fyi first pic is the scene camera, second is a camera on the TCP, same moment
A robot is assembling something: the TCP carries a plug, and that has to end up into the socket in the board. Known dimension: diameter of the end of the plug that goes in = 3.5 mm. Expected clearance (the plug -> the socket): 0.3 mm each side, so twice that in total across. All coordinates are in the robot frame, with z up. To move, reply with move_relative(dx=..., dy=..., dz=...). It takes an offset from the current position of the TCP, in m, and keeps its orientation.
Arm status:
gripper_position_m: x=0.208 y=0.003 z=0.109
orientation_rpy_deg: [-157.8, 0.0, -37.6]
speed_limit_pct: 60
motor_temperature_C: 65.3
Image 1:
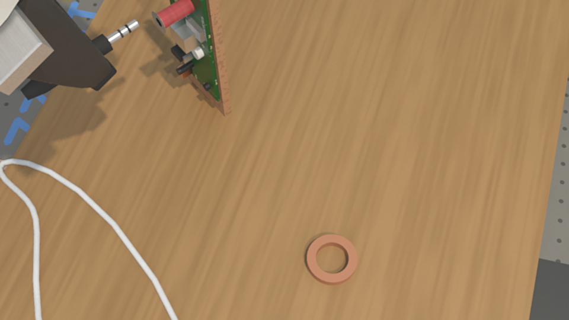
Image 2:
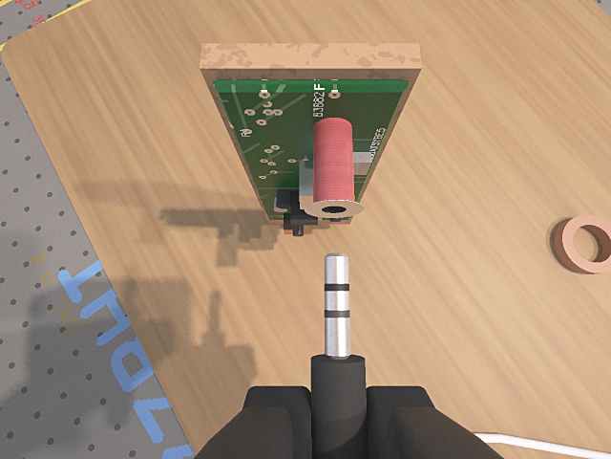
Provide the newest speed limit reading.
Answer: 60%
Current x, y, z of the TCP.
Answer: x=0.208 y=0.003 z=0.109
